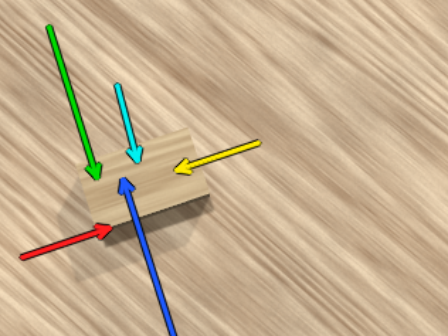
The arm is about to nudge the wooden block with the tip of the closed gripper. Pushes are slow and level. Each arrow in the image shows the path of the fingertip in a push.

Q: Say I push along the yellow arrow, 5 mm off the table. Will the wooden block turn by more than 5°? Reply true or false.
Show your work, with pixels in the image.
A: The push goes from (258, 142) to (177, 169).
In the image, it goes mostly left.
The center of mass is at (144, 180).
The push's line passes through the center of mass.
Pushing left, through the center of mass, slides it with almost no turn.
Answer: false
